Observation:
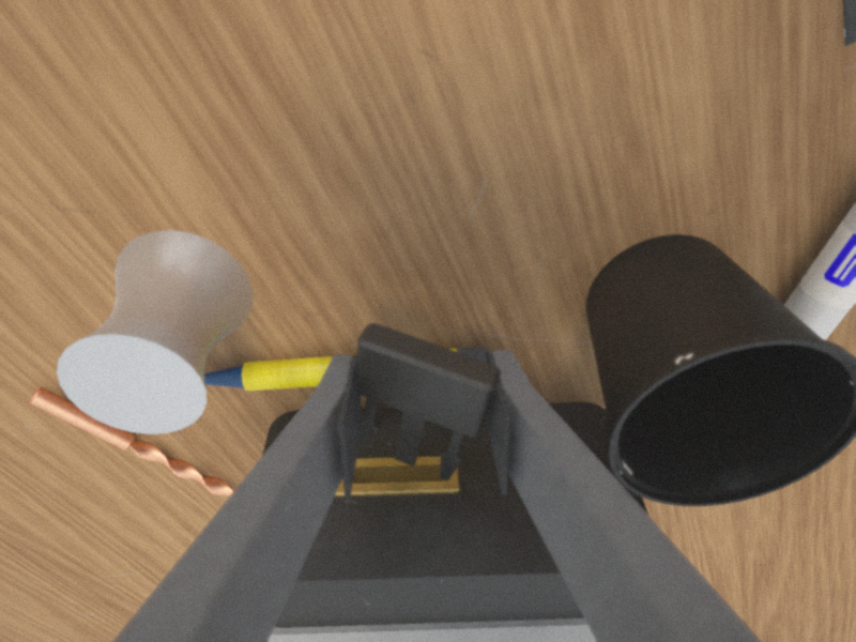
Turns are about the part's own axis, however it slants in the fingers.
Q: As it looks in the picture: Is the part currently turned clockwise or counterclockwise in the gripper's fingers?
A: Clockwise
